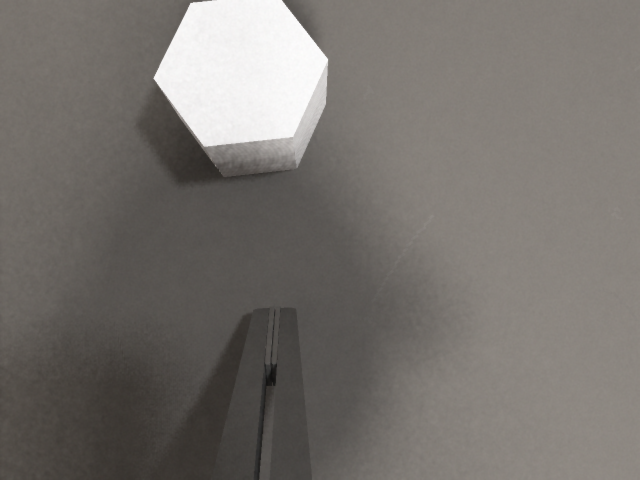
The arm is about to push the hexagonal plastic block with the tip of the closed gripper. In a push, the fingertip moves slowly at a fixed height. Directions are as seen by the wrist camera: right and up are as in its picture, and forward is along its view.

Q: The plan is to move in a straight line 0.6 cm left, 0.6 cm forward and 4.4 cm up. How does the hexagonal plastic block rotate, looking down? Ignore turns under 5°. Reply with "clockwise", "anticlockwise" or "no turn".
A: no turn
